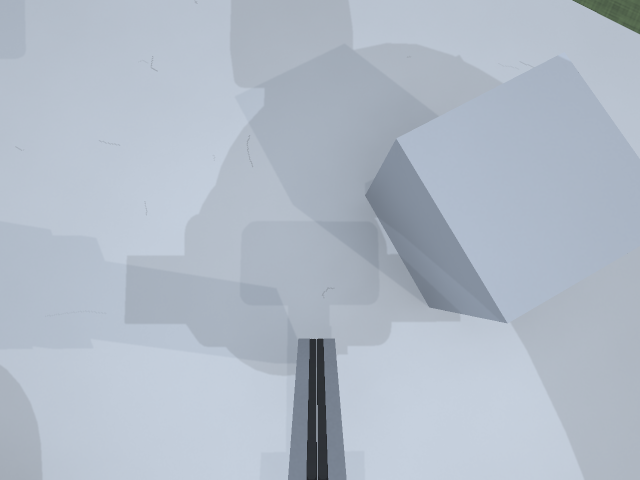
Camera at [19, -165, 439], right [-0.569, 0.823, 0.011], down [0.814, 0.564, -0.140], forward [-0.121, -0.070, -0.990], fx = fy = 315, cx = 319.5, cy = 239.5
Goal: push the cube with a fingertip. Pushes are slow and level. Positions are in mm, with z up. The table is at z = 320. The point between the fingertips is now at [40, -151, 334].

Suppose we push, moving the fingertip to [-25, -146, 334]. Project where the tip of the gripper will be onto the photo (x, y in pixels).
[435, 208]

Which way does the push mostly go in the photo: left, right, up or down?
up

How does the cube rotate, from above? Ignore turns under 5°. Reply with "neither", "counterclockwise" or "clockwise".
clockwise
